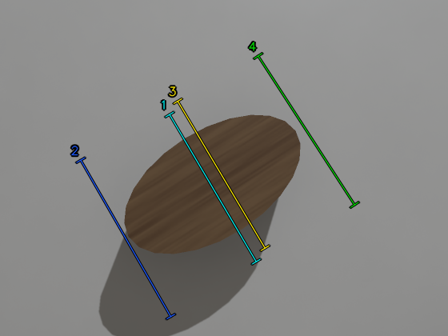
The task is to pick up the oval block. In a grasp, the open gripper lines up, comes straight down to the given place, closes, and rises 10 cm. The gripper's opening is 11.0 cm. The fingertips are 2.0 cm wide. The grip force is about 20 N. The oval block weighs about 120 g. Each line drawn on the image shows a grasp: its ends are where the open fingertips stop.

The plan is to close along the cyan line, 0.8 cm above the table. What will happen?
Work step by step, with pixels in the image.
Open fingertips: [169, 114] and [256, 261]
Way in: clear.
The fingers overlap it by 2.5 cm from their tips.
Width at the pads: 6.2 cm
Once gripped, the pads press on it head-on.
Weight: about 120 g
Center of mass: [212, 185], 0.1 cm horizontally from the middle of where it's gripped
The pads can hold that.
Answer: It's held firmly, and lifts cleanly.
